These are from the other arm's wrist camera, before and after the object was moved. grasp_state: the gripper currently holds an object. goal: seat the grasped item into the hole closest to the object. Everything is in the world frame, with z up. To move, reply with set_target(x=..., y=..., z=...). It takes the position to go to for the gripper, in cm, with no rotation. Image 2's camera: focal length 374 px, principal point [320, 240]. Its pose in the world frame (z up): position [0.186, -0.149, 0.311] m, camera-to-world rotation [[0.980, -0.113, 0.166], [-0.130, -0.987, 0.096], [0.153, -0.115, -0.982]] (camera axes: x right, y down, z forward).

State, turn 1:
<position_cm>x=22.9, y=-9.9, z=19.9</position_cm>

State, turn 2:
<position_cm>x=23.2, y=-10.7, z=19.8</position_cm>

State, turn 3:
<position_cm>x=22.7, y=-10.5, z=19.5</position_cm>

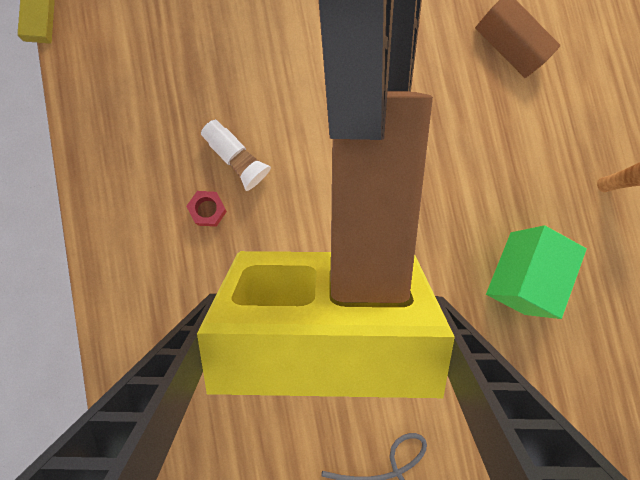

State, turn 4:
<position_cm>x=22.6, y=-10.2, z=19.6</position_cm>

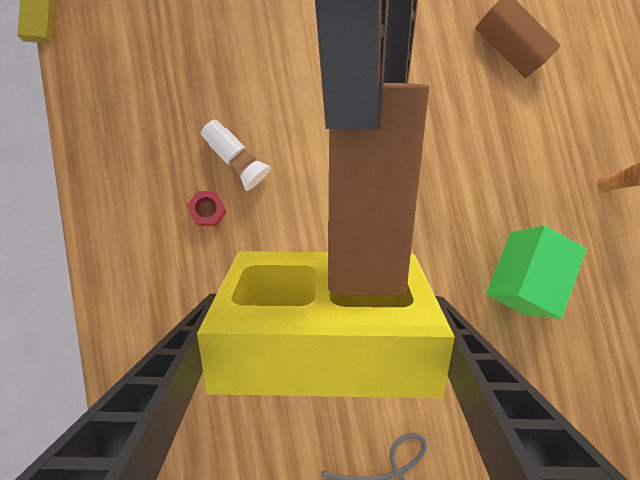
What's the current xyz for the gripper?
x=22.6, y=-10.2, z=19.6

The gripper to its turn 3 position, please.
set_target(x=22.7, y=-10.5, z=19.5)
